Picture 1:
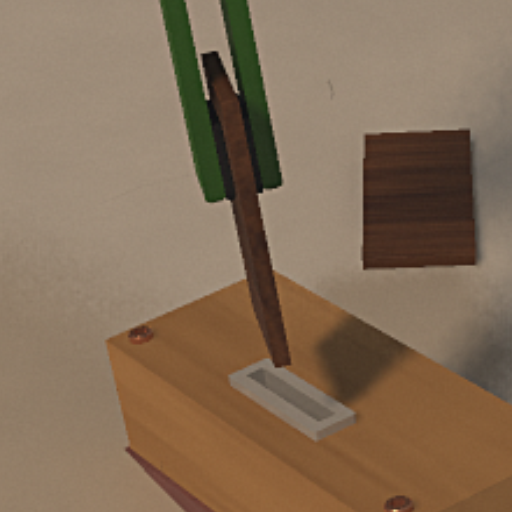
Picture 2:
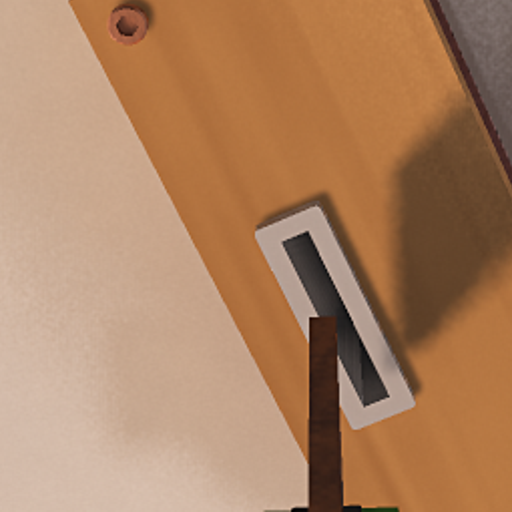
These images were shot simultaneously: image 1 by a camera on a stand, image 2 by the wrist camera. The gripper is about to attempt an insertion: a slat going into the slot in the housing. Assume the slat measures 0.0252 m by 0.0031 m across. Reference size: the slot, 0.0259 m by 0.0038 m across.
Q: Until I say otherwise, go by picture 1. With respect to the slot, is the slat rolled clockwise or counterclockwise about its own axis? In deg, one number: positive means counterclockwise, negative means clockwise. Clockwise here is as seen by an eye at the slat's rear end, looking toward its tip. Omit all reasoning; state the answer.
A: -22
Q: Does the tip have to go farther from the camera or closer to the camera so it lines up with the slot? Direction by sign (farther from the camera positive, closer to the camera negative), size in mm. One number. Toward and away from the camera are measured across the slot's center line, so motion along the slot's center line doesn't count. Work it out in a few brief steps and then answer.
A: Picture 1: tip at (271, 336), slot at (290, 394)
Picture 2: tip at (327, 411), slot at (336, 320)
Let g be the gap along the axis, d the offset away from picture 1's camera, and s the offset to the right in picture 1
s ≈ -1.2 mm
In picture 1 it looks 10.9 mm out along the axis: 0.88 g + 0.48 d = 10.9
In picture 2 it looks 10.6 mm out along the axis: 0.46 g - 0.89 d + 0.06 s = 10.6
Solving: g = 14.8 mm, d = -4.4 mm
So: +4.4
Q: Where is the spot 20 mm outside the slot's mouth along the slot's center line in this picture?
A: (270, 299)
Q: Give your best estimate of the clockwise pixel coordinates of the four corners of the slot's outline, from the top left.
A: (246, 375), (262, 367), (335, 413), (318, 421)
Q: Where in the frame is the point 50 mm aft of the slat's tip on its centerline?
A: (220, 85)
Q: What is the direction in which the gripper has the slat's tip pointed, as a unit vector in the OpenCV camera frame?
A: [0.19, 0.90, 0.39]
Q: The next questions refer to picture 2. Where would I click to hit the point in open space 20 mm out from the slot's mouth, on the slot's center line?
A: (338, 401)
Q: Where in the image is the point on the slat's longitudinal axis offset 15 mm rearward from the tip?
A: (328, 484)
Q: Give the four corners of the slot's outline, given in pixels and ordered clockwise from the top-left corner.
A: (281, 242), (308, 230), (389, 396), (363, 407)
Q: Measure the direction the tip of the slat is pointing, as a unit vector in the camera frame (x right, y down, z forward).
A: [0.00, -0.27, 0.96]
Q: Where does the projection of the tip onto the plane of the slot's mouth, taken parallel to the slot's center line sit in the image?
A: (326, 350)
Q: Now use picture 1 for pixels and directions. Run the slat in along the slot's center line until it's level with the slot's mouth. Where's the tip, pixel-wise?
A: (286, 406)
